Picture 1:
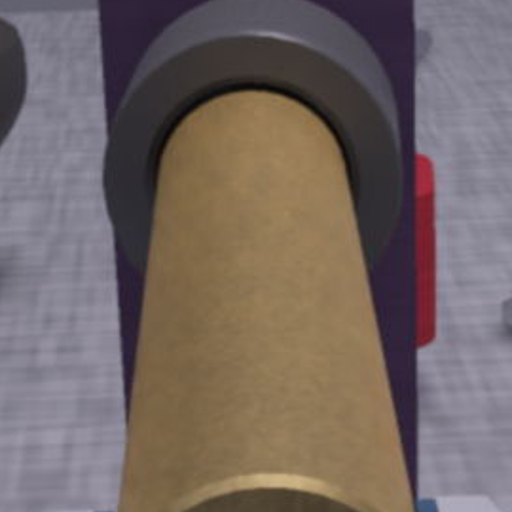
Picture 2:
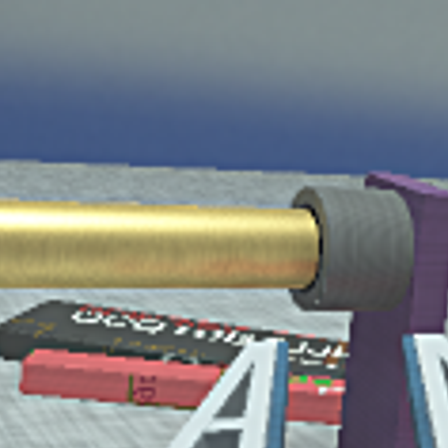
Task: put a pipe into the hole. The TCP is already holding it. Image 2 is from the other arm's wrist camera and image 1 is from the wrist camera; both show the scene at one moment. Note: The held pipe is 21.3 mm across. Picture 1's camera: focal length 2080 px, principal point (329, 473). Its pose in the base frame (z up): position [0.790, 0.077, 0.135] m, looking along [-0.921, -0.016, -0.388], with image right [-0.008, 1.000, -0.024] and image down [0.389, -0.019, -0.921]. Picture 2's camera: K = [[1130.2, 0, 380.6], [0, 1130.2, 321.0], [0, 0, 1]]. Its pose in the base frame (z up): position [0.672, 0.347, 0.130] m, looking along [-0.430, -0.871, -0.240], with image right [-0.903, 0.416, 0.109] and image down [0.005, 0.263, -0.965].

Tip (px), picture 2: (302, 248)
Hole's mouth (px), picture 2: (304, 248)
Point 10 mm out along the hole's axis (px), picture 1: (248, 206)
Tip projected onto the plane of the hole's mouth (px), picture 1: (252, 183)
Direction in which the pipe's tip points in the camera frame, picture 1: [-0.04, -0.39, 0.92]
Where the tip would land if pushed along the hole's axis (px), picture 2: (304, 248)
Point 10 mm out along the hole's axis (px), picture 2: (270, 247)
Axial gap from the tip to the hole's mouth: 0.0007 m
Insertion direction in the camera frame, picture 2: [0.90, 0.00, 0.43]
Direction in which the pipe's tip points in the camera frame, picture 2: [0.88, -0.02, 0.47]
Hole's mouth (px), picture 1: (252, 183)

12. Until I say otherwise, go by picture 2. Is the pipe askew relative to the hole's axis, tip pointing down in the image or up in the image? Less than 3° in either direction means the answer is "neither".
neither
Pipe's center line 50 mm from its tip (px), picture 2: (120, 246)

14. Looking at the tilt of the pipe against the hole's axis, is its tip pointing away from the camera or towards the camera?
Away

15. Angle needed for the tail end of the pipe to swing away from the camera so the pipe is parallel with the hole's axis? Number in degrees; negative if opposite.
3
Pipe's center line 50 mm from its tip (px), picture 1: (258, 327)
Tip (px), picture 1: (252, 184)
